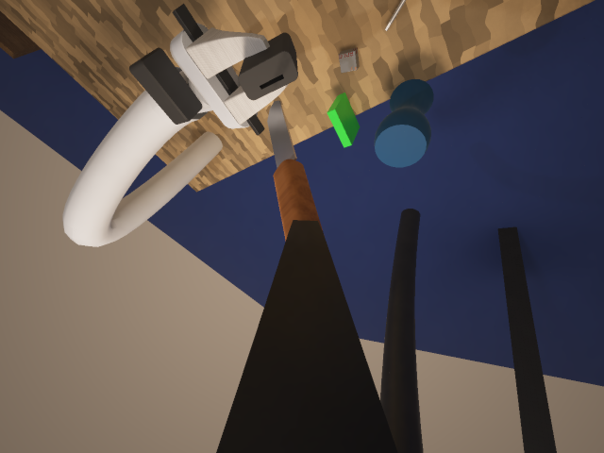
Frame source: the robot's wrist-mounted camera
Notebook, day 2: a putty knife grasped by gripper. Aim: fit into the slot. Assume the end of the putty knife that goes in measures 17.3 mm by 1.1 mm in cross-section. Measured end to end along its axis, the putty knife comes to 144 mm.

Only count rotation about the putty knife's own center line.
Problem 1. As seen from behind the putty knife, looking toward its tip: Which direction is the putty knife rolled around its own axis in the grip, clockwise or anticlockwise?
Clockwise
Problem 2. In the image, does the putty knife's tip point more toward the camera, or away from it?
Away
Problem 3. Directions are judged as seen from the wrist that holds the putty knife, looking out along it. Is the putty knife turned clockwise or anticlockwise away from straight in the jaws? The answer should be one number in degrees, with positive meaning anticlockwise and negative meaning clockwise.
-31
